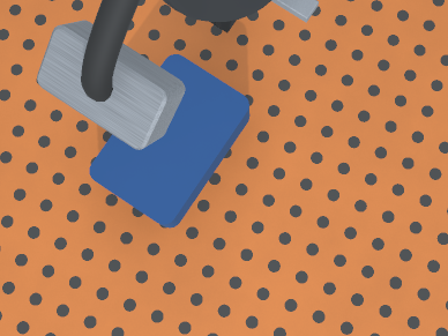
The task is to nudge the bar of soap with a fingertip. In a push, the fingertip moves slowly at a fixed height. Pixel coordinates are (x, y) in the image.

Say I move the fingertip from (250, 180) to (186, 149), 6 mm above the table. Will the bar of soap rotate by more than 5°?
No
